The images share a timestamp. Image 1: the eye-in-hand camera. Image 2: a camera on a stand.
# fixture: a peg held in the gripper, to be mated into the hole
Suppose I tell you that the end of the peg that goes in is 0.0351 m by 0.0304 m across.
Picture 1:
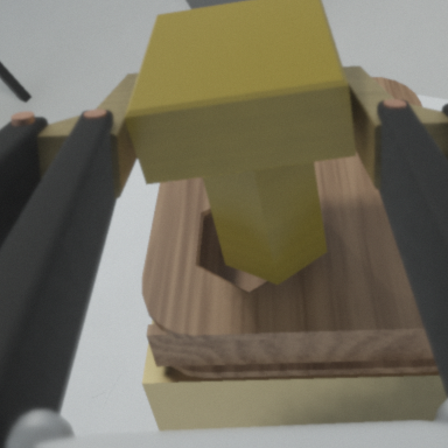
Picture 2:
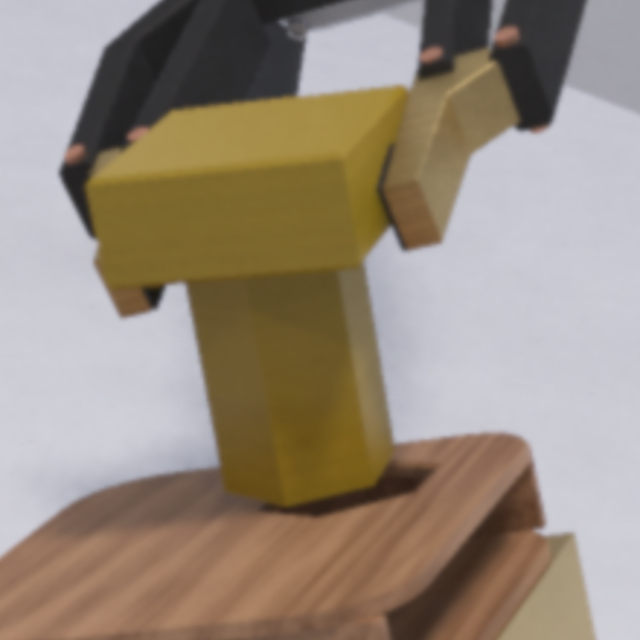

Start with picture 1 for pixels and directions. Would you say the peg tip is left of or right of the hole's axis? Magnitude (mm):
8.0 mm right
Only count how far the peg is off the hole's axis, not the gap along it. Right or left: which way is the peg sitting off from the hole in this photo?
right
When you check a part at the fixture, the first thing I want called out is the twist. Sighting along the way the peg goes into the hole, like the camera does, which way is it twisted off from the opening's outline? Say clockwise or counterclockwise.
counterclockwise
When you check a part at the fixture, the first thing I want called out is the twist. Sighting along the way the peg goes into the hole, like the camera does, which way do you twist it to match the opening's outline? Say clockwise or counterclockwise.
clockwise
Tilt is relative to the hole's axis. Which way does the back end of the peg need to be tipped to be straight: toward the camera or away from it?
The back end needs to be tipped toward the camera.
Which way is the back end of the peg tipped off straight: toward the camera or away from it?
The back end is tipped away from the camera.
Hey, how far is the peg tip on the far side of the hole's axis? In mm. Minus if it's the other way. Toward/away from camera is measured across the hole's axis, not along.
-3.0
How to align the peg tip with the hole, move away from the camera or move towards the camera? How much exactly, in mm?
3.0 mm away
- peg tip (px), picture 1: [274, 234]
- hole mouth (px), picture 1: [249, 236]
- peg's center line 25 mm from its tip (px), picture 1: [262, 173]
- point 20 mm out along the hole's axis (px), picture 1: [243, 193]
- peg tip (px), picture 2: [310, 471]
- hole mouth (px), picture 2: [349, 487]
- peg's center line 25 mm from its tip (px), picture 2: [289, 352]
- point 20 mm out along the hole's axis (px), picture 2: [327, 389]
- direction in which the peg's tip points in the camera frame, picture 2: [0.20, 0.92, 0.34]
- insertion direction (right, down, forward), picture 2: [0.24, 0.94, 0.22]
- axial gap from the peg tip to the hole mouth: 3.7 mm
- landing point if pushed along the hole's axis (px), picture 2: [314, 488]
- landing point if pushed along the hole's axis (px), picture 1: [275, 241]
